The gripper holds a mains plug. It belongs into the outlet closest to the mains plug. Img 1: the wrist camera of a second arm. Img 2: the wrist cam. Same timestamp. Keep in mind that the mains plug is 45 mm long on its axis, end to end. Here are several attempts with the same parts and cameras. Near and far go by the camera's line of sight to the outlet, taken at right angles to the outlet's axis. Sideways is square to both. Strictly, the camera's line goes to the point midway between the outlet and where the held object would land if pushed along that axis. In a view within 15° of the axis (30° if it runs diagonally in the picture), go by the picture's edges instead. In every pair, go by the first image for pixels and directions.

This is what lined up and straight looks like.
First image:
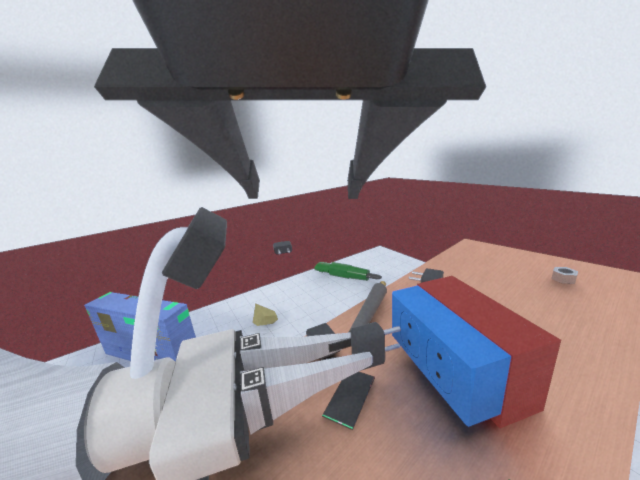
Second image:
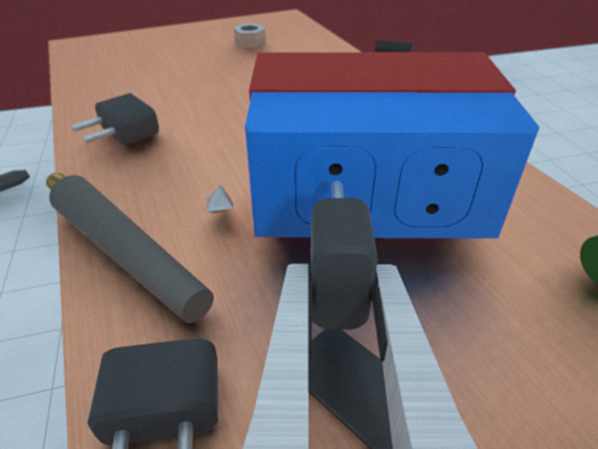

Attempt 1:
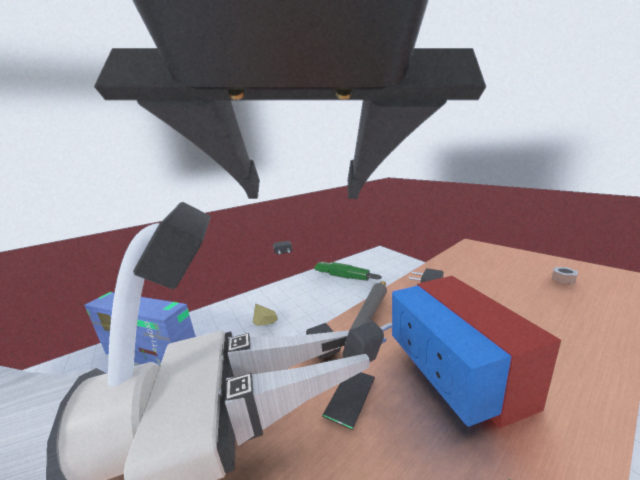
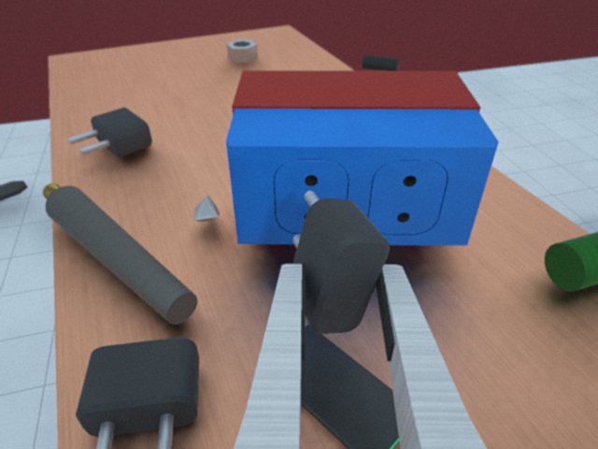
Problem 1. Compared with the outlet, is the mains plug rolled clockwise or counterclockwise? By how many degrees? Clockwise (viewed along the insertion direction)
clockwise, 15°
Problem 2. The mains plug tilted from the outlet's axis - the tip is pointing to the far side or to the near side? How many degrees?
far side, 18°
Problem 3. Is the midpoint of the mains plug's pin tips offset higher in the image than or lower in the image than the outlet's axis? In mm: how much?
higher, 6.7 mm
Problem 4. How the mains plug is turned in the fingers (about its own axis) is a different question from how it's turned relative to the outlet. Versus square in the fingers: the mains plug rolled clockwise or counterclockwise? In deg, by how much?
clockwise, 14°
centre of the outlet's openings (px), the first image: [409, 334]

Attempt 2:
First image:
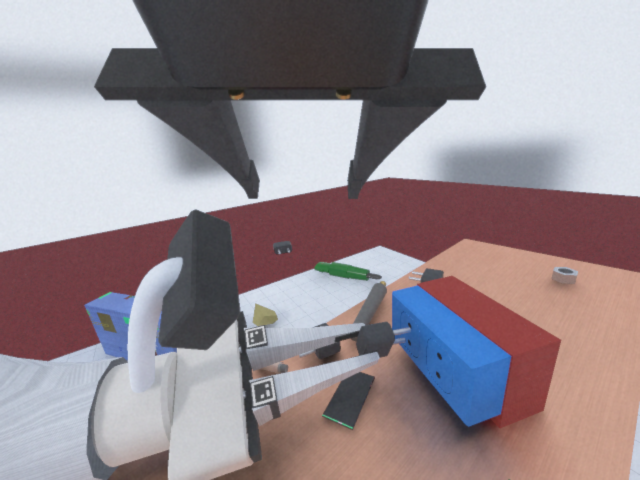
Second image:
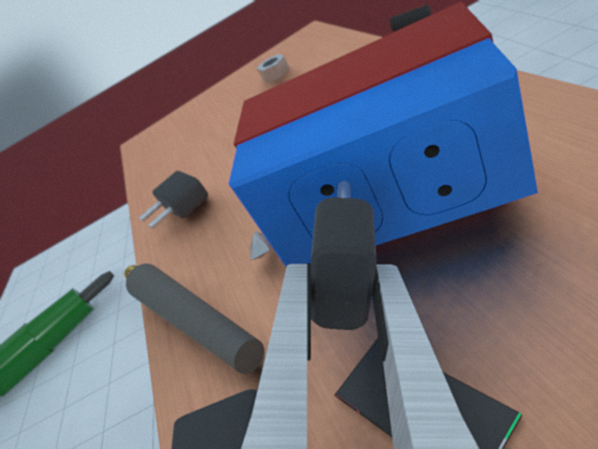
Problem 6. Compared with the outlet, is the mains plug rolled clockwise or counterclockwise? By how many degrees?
clockwise, 25°
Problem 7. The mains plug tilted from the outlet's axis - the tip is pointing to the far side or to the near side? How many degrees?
near side, 1°
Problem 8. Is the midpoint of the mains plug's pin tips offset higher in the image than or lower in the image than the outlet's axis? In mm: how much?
0.0 mm
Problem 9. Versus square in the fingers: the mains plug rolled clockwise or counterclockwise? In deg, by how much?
0°
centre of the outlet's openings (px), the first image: [409, 334]

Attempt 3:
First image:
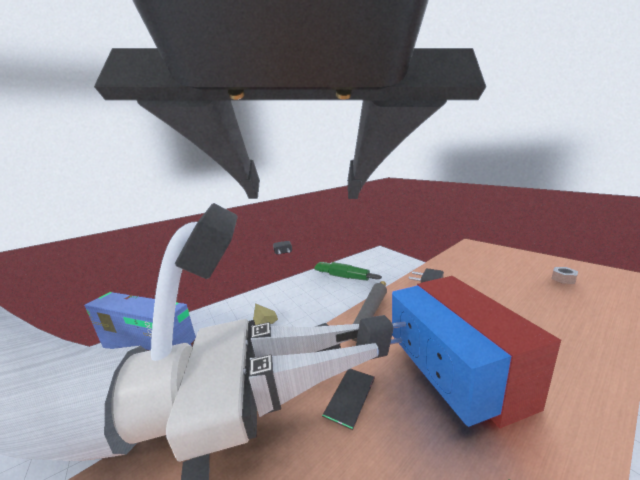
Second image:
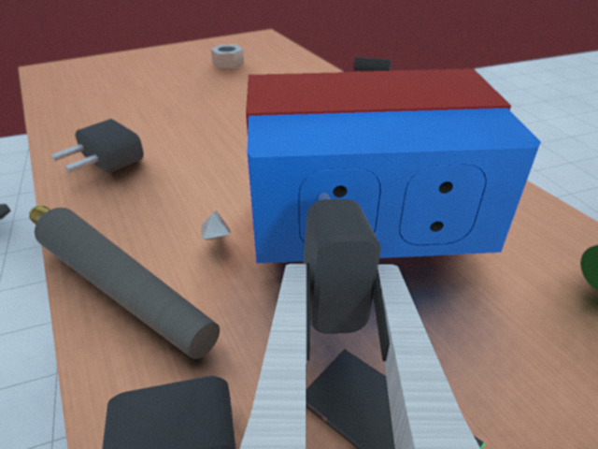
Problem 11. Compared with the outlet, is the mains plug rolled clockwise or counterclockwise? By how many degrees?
clockwise, 4°
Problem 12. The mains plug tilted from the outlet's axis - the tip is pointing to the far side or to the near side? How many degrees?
far side, 9°
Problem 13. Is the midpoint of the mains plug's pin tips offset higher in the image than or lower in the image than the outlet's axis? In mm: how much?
higher, 3.5 mm
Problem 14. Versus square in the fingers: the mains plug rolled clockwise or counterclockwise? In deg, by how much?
clockwise, 3°
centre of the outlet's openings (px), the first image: [409, 334]
